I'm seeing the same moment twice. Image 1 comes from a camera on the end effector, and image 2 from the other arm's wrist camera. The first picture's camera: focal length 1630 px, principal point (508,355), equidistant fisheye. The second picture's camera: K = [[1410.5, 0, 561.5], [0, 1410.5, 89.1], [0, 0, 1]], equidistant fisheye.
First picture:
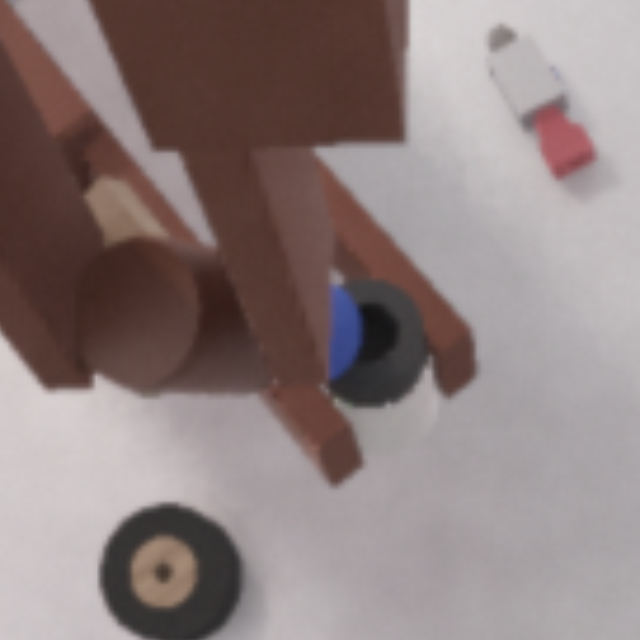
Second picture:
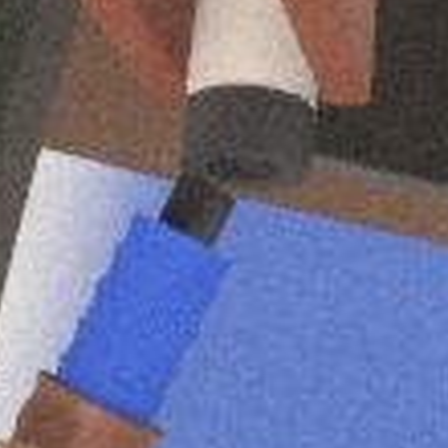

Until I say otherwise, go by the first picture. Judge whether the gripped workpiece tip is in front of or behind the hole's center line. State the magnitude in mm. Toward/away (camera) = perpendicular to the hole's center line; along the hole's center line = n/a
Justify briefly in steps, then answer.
The first picture: tip at (333,334), hole at (365,332)
The second picture: tip at (209,186), hole at (245,170)
Let g be the gap along the axis, d the offset away from the first picture's camera, and s the offset to the right in the first picture
s ≈ -3.4 mm
In the first picture it looks 0.7 mm out along the axis: 0.4 g + 0.92 d + 0.02 s = 0.7
In the second picture it looks 1.8 mm out along the axis: 0.95 g - 0.3 d + 0.05 s = 1.8
Solving: g = 2.1 mm, d = -0.1 mm
Answer: in front, 0.1 mm
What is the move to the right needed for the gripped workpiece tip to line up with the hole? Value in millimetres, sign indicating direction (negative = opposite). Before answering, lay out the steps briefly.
Tip at (333,334), hole at (365,332)
Gap along the axis ≈ 2.0 mm
Pushed straight in, it lands at (335,341)
Its miss has a component of 30.9 px to the left
Scale that way ≈ 8.98 px/mm
Offset = 30.9 / 8.98 = 3.4 mm
Answer: 3.4
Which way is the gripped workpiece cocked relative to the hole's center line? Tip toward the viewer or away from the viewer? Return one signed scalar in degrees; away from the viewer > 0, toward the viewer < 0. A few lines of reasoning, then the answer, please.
Tip at (333,334)
30 mm back along its center line: (208,320)
If it were straight, that would be at (295,209)
The difference has a component of 68.1 px toward the viewer
At about 9.64 px/mm, that's 68.1 / 9.64 = 7.1 mm
Its rear end leans asin(7.1 / 30) = 14° that way, so its tip points away from the viewer
Answer: 14
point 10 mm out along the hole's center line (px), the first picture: (355,295)
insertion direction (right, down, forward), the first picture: [0.02, 0.37, 0.93]
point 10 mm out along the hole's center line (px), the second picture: (238,269)
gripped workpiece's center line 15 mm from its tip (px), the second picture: (140,322)
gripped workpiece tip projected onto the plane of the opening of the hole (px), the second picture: (211,166)
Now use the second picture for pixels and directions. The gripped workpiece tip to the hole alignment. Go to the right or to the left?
right
